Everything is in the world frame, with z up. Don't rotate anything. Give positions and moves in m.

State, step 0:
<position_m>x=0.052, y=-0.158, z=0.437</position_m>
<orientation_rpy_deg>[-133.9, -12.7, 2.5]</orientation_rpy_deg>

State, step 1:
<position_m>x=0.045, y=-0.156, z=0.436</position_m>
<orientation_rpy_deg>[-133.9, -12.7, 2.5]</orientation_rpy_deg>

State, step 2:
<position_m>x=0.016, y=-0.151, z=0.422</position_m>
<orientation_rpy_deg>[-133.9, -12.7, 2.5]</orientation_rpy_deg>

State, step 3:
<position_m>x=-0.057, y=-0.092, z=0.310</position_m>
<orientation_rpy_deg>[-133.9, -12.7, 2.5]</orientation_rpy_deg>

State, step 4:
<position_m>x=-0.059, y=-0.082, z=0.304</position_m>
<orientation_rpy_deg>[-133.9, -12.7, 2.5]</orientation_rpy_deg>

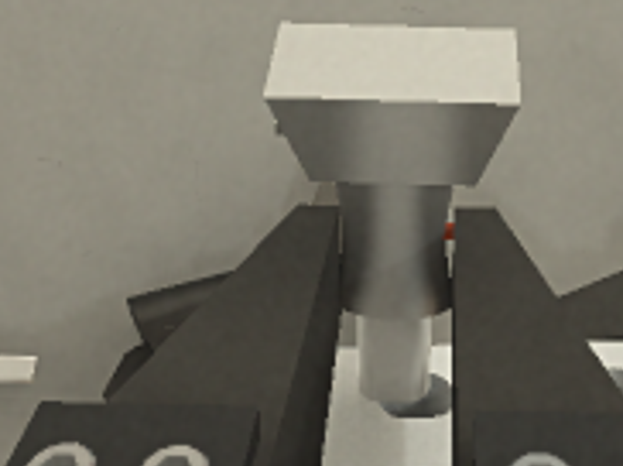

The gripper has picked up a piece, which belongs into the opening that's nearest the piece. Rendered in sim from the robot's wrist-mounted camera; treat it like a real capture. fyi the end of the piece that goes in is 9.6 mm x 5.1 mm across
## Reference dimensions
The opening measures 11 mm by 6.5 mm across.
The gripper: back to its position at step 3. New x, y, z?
x=-0.057, y=-0.092, z=0.310
